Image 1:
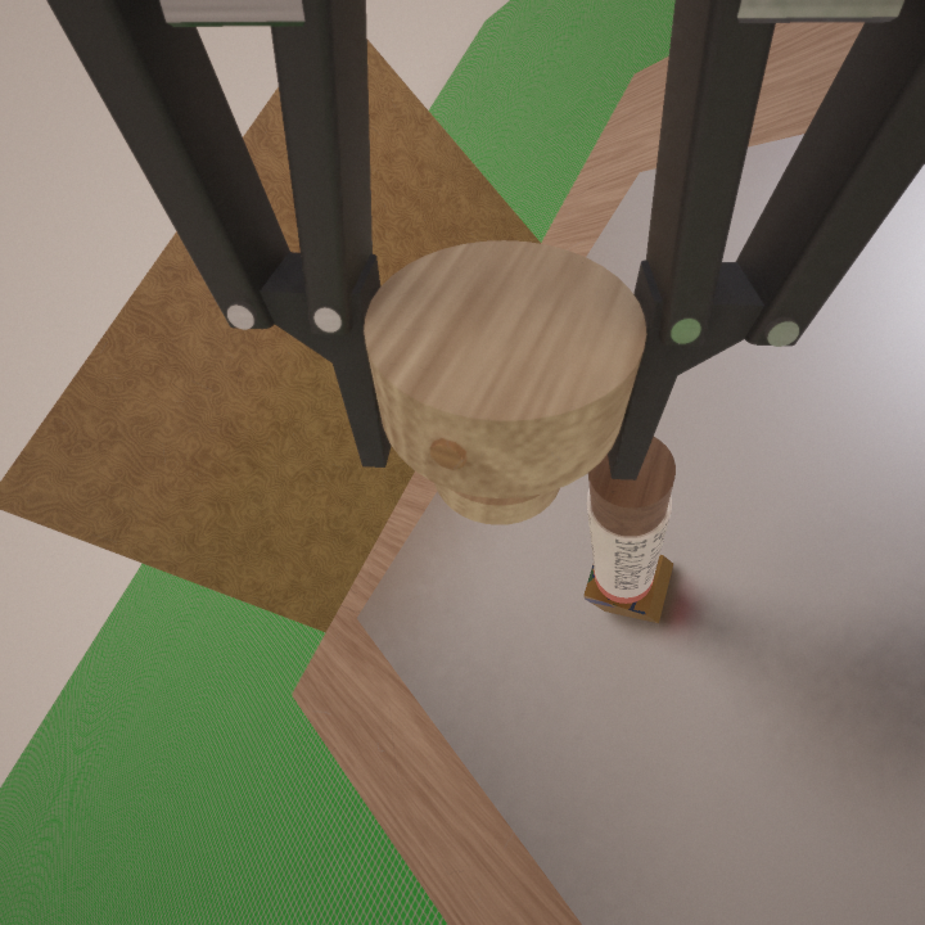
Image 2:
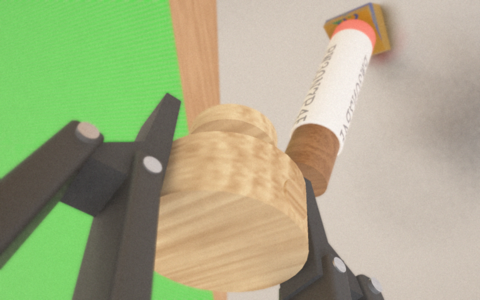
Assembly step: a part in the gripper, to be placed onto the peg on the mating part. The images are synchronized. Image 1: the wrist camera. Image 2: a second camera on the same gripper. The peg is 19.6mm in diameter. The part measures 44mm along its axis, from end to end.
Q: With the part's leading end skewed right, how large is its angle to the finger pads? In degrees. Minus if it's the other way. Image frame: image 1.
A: 0
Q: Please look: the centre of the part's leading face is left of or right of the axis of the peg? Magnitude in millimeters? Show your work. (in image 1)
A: Leading end at [497, 470], peg at [630, 468]
Gap along the axis ≈ 4.6 mm
Pushed straight on, it lands at [500, 477]
Its miss has a component of 129.4 px left
Scale that way ≈ 4.27 px/mm
Offset = 129.4 / 4.27 = 30.3 mm
Answer: Left, 30.3 mm
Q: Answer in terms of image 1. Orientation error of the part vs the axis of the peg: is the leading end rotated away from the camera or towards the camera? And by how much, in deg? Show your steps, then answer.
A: If it were straight, the part would be seen about 26° from end-on
It's seen about 37° from end-on
Its rear end leans 37 - 26 = 11° away from the camera, so its leading end points towards the camera
Answer: Towards, 11°
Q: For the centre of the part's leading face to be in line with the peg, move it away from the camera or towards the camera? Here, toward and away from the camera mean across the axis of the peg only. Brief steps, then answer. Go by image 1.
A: Image 1: leading end at [497, 470], peg at [630, 468]
Image 2: leading end at [233, 138], peg at [301, 180]
Let g be the gap along the axis, d the offset away from image 1's camera, and s the offset to the right in image 1
s ≈ -30.3 mm
In image 1 it looks -2.5 mm out along the axis: 0.41 g + 0.88 d + 0.25 s = -2.5
In image 2 it looks -5.5 mm out along the axis: 0.78 g - 0.58 d + 0.23 s = -5.5
Solving: g = 4.6 mm, d = 3.6 mm
Answer: Towards
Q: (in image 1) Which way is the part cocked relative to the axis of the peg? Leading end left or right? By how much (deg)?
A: Left, 13°
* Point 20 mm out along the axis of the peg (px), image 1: [633, 427]
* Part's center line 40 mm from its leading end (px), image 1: [502, 336]
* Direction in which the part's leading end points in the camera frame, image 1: [0.03, 0.61, 0.79]
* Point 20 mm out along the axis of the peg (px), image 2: [284, 223]
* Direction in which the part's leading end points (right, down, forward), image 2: [0.08, -0.69, 0.72]
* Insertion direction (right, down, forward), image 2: [0.37, -0.69, 0.63]
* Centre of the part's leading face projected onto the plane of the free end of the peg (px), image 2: [238, 129]
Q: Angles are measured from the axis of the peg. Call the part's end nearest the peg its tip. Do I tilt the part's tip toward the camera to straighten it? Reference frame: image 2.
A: Yes.
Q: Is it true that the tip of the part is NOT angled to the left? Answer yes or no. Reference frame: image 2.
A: no
